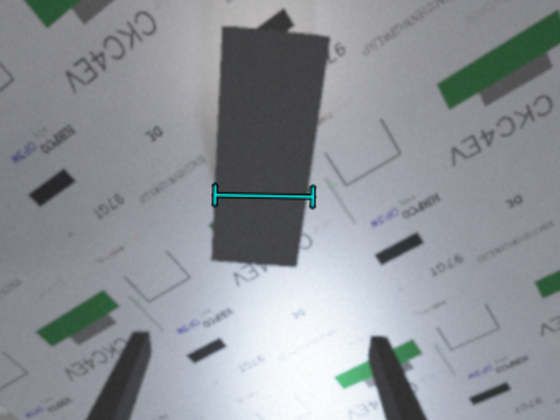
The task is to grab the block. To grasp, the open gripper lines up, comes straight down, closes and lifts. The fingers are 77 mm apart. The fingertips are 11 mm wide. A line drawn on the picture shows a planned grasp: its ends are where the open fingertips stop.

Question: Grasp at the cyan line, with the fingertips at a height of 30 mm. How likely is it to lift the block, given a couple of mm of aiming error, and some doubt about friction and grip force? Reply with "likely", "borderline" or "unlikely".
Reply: likely
